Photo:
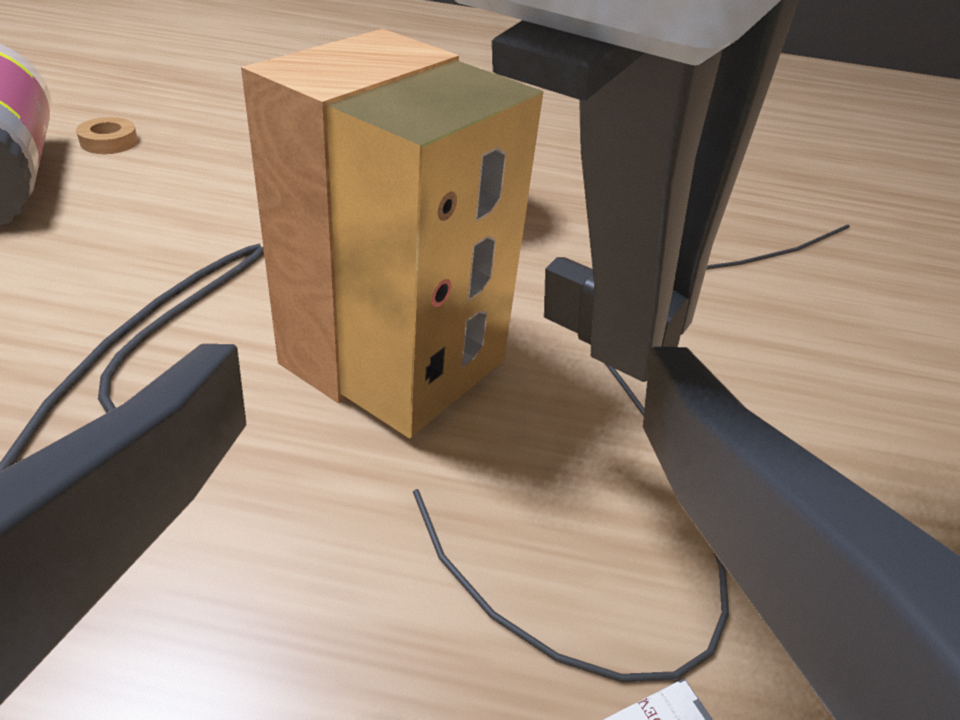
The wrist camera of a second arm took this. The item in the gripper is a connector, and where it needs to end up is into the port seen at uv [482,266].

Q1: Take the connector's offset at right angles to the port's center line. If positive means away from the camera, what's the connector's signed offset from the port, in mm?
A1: -8.2 mm
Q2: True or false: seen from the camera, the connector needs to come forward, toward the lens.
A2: False
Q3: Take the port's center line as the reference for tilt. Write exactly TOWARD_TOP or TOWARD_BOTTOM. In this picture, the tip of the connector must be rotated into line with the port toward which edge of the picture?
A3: TOWARD_TOP
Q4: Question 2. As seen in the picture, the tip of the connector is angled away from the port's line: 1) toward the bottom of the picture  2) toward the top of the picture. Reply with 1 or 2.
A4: 1
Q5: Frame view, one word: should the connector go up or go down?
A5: down
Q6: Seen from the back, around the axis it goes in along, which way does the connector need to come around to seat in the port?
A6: Clockwise
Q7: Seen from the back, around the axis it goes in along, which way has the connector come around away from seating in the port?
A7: Counterclockwise
